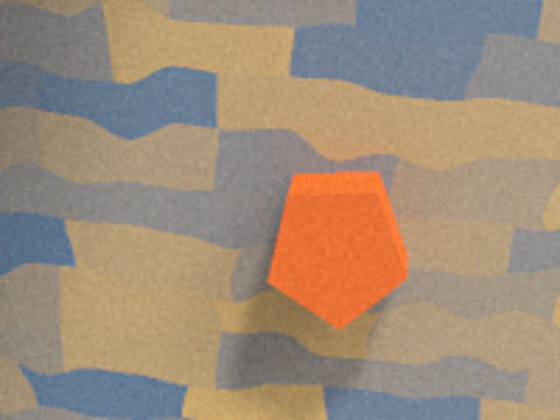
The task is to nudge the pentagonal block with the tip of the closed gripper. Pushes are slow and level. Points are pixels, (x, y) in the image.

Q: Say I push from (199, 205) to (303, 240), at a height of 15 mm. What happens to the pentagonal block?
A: It slides along with almost no turn.

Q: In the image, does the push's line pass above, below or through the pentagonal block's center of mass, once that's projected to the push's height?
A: Through it

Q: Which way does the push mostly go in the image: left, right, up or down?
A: right
